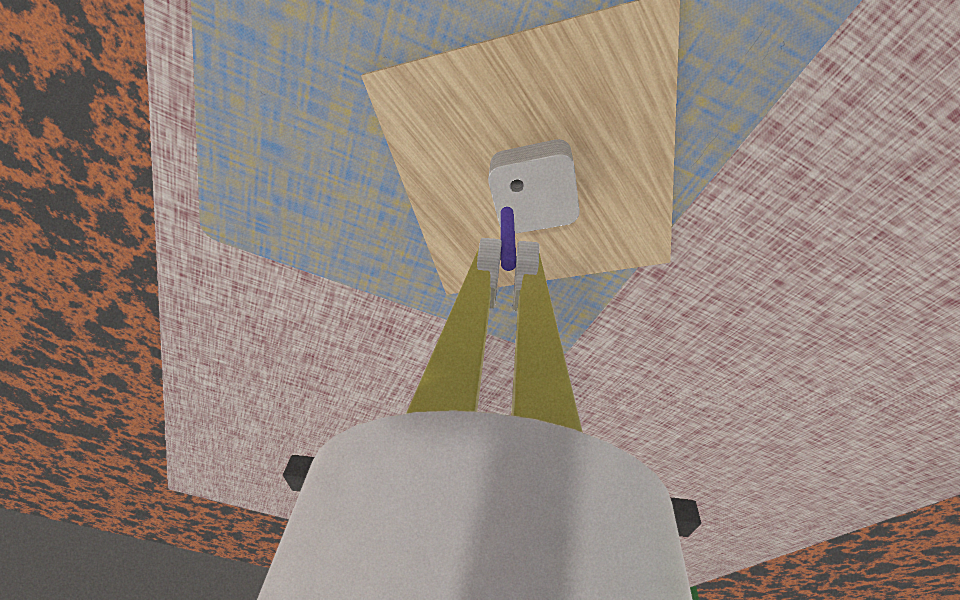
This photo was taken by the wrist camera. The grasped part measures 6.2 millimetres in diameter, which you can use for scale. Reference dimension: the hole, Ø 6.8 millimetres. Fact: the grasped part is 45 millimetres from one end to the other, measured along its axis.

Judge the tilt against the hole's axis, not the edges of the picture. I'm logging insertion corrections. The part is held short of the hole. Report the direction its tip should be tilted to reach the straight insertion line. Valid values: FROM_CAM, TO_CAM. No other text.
TO_CAM

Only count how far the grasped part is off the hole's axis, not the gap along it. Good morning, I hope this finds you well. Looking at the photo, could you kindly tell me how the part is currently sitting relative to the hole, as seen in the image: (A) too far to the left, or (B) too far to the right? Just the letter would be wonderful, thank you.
A

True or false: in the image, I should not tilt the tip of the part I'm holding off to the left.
True

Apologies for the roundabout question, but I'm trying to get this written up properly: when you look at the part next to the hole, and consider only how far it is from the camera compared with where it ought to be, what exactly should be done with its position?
Move it closer to the camera
